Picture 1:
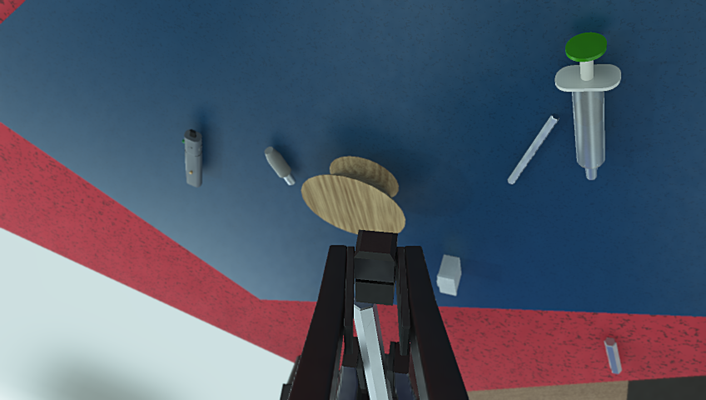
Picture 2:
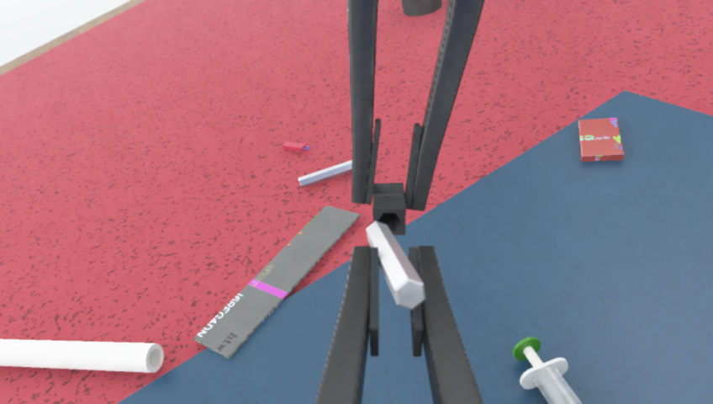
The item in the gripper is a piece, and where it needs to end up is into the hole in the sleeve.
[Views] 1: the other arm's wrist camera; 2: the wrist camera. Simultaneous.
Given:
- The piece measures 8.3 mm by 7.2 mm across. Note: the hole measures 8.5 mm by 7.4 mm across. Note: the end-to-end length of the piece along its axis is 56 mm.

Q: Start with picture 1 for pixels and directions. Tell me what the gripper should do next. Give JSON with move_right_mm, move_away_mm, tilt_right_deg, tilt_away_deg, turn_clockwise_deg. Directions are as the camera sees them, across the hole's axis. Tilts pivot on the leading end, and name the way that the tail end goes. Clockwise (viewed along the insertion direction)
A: {"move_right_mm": 4.2, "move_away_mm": -0.6, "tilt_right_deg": -7, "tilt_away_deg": 14, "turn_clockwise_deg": -23}
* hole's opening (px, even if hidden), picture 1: (376, 289)
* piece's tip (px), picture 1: (363, 300)
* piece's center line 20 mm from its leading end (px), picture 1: (371, 343)
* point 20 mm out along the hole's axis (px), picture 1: (376, 322)
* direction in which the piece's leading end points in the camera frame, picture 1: [-0.14, -0.83, -0.54]
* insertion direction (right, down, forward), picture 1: [-0.03, -0.68, -0.73]
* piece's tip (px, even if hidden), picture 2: (377, 232)
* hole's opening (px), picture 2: (389, 222)
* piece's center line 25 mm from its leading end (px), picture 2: (389, 255)
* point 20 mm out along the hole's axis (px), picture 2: (390, 251)
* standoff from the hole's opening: 7.2 mm
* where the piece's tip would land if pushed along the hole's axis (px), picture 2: (377, 222)
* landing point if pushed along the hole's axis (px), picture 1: (363, 288)
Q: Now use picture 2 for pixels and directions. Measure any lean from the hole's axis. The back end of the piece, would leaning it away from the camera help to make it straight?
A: Yes
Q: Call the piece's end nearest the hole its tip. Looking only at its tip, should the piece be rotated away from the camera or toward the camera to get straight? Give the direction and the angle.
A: Toward the camera, 13°
